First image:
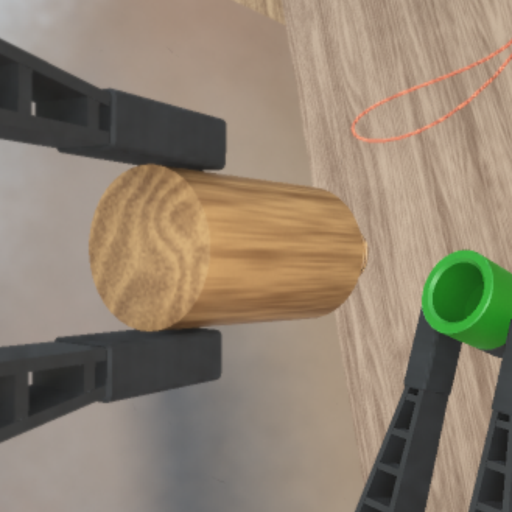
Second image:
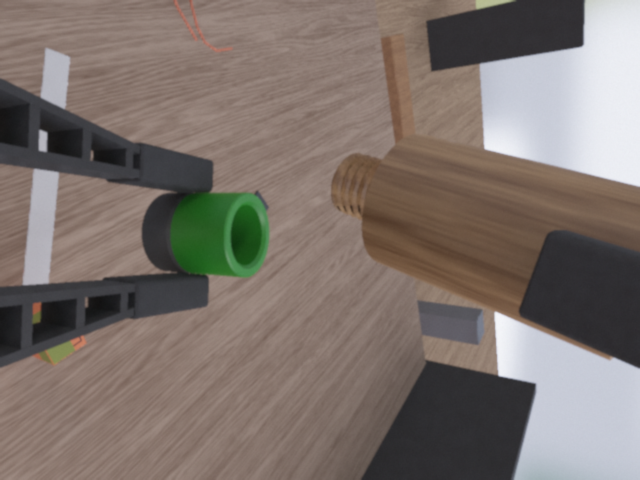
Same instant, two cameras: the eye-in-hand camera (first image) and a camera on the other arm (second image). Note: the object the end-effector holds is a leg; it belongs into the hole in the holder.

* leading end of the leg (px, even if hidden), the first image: x=343, y=254
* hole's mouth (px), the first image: x=455, y=290
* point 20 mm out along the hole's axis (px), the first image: x=409, y=266
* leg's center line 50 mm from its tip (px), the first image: x=206, y=249
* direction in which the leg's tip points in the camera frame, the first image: [0.45, -0.02, 0.89]
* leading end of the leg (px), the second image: x=350, y=182
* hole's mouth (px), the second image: x=249, y=235
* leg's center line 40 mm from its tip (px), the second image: x=501, y=233
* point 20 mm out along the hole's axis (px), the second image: x=314, y=237
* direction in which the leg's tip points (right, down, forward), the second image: [-0.72, -0.33, 0.62]
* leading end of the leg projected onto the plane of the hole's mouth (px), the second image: x=248, y=184
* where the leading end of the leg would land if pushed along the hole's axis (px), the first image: x=415, y=289
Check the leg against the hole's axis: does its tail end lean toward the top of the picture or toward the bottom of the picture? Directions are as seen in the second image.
down
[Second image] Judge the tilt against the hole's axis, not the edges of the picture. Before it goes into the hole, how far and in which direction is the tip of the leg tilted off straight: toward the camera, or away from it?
19° away from the camera
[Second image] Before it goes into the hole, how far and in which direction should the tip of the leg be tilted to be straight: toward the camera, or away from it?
19° toward the camera
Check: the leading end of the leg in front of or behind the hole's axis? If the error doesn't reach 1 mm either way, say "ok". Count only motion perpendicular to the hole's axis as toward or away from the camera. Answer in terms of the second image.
ok
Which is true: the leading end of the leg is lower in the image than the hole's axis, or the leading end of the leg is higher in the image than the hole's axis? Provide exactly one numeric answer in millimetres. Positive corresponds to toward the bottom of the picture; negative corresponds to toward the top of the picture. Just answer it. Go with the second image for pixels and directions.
-14
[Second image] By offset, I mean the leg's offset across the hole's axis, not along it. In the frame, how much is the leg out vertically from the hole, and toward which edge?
14 mm, toward the top edge
